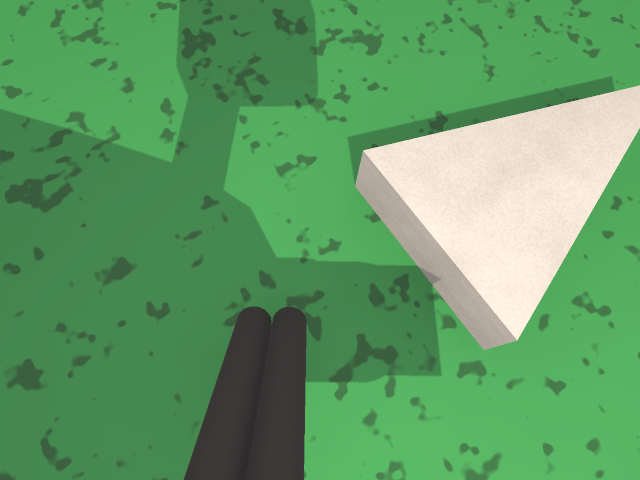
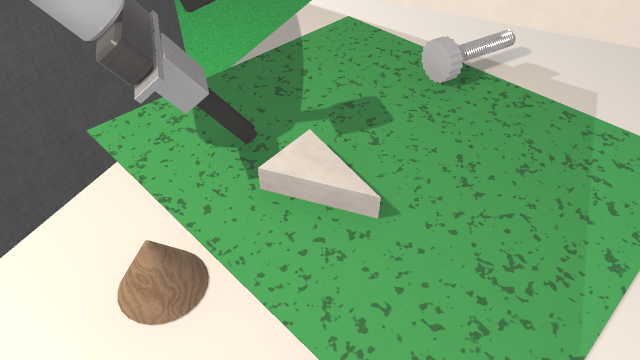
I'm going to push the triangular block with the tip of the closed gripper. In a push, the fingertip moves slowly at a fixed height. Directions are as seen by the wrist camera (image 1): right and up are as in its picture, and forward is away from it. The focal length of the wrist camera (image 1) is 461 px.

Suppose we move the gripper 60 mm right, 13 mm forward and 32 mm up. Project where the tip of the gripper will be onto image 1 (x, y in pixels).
(465, 219)

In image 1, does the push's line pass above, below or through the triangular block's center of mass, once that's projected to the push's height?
Through it

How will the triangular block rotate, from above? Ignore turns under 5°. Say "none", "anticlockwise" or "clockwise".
none
